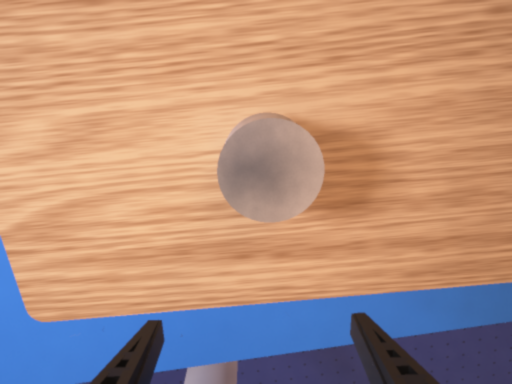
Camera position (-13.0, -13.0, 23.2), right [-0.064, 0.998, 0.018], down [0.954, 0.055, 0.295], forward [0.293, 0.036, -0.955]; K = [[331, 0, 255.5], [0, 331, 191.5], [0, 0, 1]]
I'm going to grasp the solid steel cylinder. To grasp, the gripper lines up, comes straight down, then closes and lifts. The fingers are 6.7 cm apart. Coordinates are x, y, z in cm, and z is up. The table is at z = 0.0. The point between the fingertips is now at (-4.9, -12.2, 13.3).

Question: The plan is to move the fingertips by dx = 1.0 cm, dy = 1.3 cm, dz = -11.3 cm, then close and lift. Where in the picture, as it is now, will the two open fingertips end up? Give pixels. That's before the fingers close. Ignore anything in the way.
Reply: (223, 229) and (320, 226)

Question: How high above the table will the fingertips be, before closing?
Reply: 2.0 cm

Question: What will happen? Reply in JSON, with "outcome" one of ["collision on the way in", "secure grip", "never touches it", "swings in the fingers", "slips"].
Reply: {"outcome": "never touches it"}

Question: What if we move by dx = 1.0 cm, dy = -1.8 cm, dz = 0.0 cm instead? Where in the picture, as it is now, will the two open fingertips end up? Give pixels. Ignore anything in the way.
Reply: (114, 351) and (298, 345)

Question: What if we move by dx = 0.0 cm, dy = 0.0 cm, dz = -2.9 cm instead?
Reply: (180, 284) and (331, 278)
